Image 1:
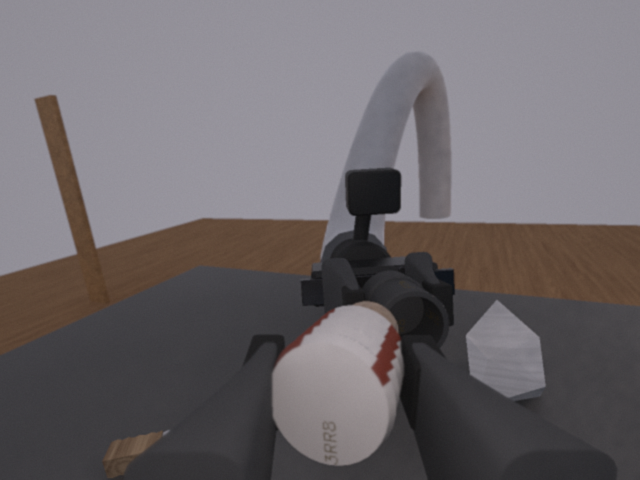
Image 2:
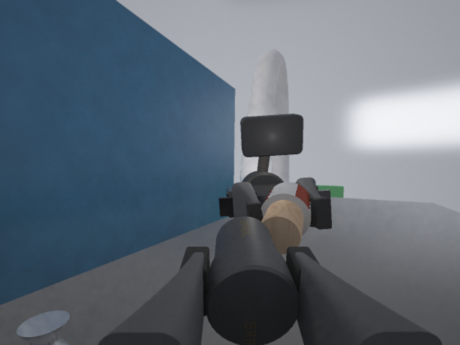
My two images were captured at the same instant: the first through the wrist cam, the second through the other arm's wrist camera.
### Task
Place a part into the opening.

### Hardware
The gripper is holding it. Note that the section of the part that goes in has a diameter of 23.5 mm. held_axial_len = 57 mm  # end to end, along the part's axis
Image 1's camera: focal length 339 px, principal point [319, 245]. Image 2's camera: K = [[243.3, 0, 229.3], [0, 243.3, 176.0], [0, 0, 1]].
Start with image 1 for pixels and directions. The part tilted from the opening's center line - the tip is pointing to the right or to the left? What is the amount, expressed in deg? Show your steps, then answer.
Tip at [368, 330]
50 mm back along its center line: [333, 390]
If it were straight, that would be at [401, 395]
The difference has a component of 66.4 px to the left
At about 3.99 px/mm, that's 66.4 / 3.99 = 16.6 mm
Its back end leans asin(16.6 / 50) = 19° that way, so its tip points to the right
So: Right, 19°
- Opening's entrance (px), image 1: [414, 325]
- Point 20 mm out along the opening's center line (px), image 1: [431, 343]
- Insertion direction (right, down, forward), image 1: [-0.02, -0.07, 1.00]
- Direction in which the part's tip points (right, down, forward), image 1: [0.32, -0.07, 0.95]
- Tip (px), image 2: [279, 235]
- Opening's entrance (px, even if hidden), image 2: [243, 242]
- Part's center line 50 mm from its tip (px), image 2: [288, 204]
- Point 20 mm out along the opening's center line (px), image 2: [241, 226]
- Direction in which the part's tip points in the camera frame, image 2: [-0.32, 0.24, -0.92]
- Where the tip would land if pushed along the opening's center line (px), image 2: [281, 240]
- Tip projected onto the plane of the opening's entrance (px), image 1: [366, 326]
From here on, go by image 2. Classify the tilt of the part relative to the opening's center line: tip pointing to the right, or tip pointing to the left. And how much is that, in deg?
Left, 19°
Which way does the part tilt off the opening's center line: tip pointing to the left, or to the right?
Left
